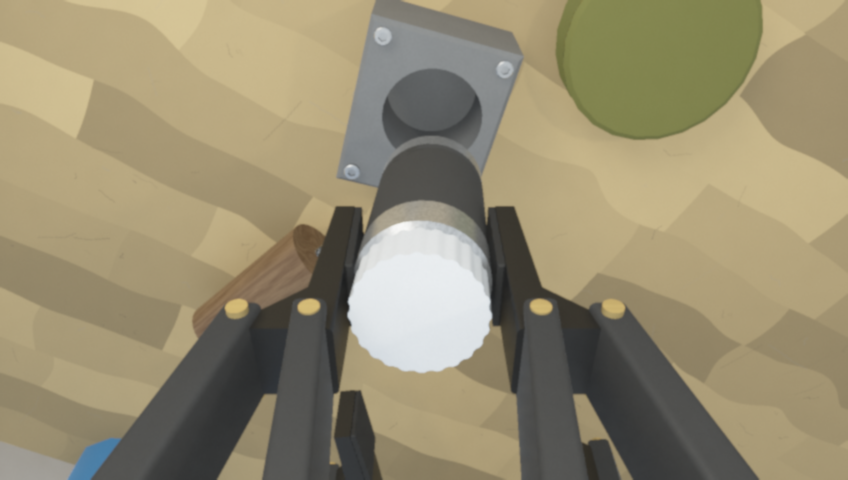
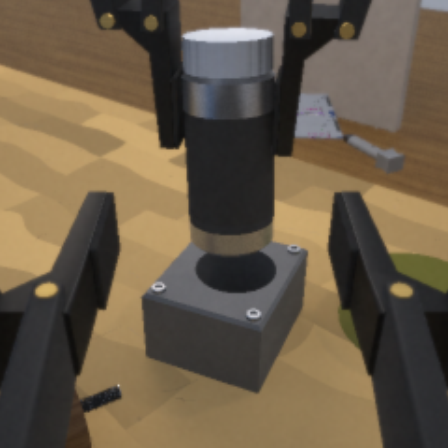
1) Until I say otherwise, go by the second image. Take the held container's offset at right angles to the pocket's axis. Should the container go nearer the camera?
No
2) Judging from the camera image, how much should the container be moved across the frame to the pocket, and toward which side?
1.9 mm toward the right
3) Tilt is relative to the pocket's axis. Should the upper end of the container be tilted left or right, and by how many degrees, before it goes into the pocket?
Right, 1.9 degrees
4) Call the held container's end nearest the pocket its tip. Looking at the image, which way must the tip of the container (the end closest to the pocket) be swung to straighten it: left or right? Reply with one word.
left
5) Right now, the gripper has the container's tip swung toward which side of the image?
Right
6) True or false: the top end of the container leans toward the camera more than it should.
False
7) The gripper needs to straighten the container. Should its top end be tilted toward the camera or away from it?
toward
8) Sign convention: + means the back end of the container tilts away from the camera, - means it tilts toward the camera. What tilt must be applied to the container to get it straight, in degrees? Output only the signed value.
-5.4
